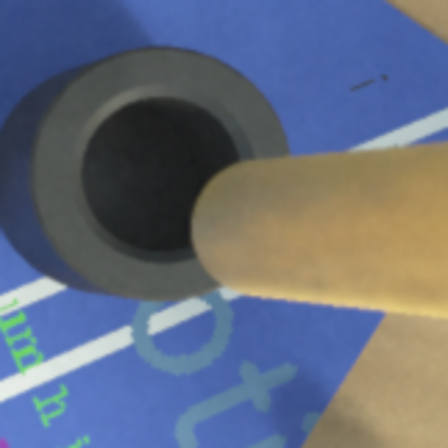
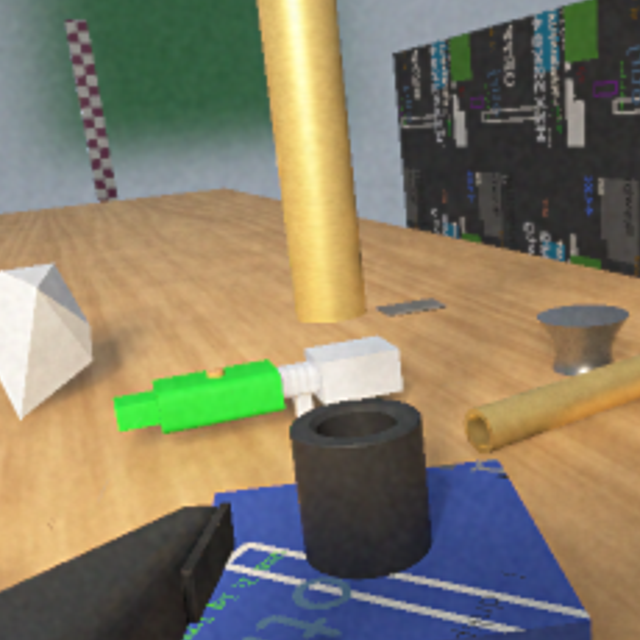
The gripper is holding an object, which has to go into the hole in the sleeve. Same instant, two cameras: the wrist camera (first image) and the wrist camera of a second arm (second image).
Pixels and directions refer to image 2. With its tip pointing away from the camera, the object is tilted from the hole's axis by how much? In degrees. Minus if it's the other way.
0

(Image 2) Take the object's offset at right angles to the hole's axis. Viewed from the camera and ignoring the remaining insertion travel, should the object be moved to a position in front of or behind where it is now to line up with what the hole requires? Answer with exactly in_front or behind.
behind

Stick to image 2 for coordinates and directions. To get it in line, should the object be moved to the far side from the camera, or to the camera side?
To the far side from the camera, 5.8 mm.
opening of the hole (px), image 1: [165, 173]
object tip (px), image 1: [261, 227]
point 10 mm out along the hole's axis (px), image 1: [189, 171]
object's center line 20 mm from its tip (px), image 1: [326, 228]
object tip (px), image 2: [331, 314]
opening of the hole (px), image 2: [355, 420]
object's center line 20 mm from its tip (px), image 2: [318, 191]
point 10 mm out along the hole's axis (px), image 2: [349, 366]
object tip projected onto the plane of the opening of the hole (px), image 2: [344, 433]
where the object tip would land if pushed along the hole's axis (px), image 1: [204, 227]
